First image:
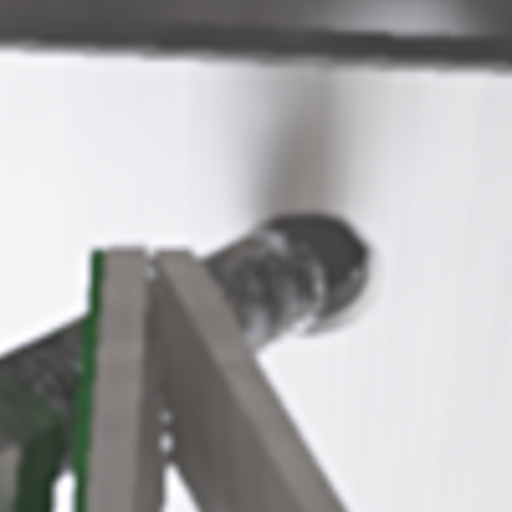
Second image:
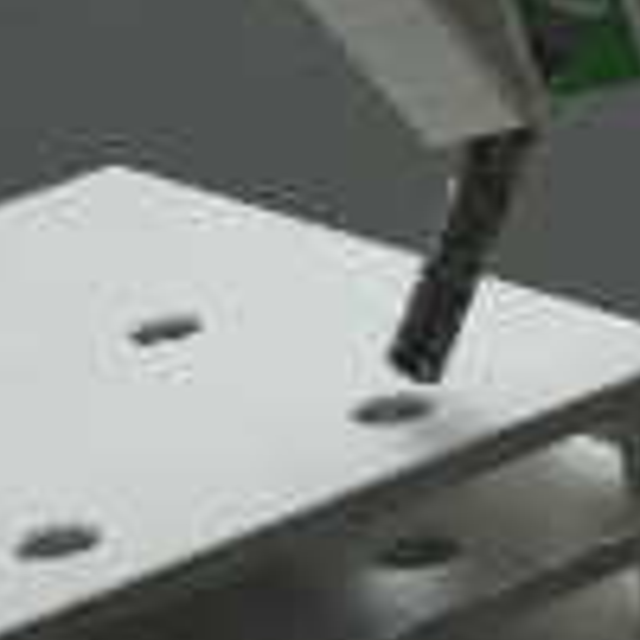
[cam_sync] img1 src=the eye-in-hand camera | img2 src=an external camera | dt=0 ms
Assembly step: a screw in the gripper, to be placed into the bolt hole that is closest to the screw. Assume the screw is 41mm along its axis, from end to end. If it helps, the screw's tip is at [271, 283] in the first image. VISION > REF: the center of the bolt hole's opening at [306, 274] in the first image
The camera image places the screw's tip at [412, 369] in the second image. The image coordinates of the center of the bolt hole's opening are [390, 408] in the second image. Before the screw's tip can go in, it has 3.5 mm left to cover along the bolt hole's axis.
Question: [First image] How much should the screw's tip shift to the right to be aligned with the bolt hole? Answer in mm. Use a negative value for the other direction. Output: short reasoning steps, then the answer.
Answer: Leading end at [271, 283], bolt hole at [306, 274]
Gap along the axis ≈ 3.5 mm
Pushed straight in, it lands at [272, 246]
Its miss has a component of 35.0 px to the left
Scale that way ≈ 18.37 px/mm
Offset = 35.0 / 18.37 = 1.9 mm
Final answer: +1.9
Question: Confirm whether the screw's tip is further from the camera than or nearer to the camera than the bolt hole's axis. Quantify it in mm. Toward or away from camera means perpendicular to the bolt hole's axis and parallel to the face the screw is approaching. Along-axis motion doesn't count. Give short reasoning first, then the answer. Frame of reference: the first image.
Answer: The first image: leading end at [271, 283], bolt hole at [306, 274]
The second image: leading end at [412, 369], bolt hole at [390, 408]
Let g be the gap along the axis, d the offset away from the first image's camera, and s the offset to the right in the first image
s ≈ -1.9 mm
In the first image it looks 0.5 mm out along the axis: 0.57 g + 0.82 d + 0.01 s = 0.5
In the second image it looks 3.2 mm out along the axis: 0.94 g + 0.28 d - 0.19 s = 3.2
Solving: g = 3.6 mm, d = -1.8 mm
Final answer: 1.8 mm nearer
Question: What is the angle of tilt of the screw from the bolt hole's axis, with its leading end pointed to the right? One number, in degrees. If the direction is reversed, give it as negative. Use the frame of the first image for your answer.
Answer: +19
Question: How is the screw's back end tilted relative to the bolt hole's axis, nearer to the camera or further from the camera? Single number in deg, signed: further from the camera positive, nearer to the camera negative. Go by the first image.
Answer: -23
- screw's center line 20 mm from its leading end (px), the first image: [119, 367]
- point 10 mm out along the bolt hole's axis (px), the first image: [306, 386]
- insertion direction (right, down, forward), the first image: [0.00, -0.64, 0.77]
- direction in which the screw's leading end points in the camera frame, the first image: [0.32, -0.26, 0.91]
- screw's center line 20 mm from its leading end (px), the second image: [486, 180]
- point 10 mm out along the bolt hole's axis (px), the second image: [373, 305]
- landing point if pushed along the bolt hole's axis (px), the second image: [418, 406]
